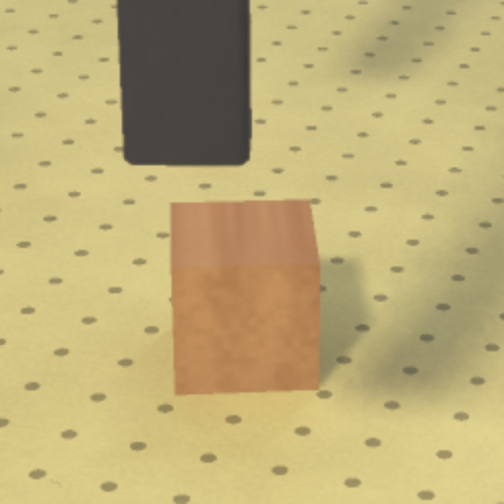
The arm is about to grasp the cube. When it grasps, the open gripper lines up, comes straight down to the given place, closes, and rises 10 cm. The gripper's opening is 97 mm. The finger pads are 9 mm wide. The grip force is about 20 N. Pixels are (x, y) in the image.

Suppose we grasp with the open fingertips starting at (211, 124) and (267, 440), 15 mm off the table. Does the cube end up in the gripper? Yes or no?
Yes
